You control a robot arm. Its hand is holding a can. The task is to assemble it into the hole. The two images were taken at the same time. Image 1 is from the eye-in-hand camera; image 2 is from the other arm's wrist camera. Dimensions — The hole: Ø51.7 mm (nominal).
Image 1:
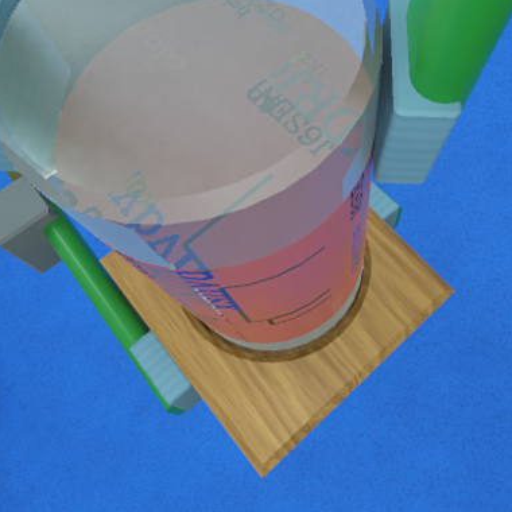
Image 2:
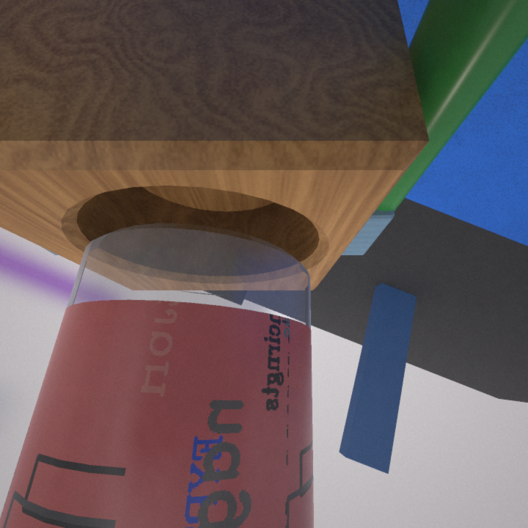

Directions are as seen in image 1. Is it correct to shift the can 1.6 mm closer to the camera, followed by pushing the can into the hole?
No. That move goes the wrong way. Swing the can's rear end 4 degrees right, pivoting on its leading end. Move the can 1.6 mm farther from the camera. Then slide it straight in.
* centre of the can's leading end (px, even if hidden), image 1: [274, 261]
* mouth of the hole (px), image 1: [273, 260]
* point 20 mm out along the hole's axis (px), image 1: [268, 235]
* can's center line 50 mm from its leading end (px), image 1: [240, 177]
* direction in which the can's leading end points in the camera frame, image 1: [0.06, 0.42, 0.91]
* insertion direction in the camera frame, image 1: [-0.01, 0.41, 0.91]
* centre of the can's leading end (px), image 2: [206, 270]
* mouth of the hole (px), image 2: [207, 254]
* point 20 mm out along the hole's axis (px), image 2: [200, 344]
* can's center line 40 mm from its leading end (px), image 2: [178, 477]
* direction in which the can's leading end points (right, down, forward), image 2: [0.05, -0.93, 0.36]
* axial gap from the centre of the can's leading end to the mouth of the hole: 3.4 mm
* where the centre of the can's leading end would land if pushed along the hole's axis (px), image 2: [206, 257]
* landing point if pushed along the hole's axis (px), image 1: [275, 265]
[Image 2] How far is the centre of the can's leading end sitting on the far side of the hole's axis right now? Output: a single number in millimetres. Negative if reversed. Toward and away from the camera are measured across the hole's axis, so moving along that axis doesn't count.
1.6
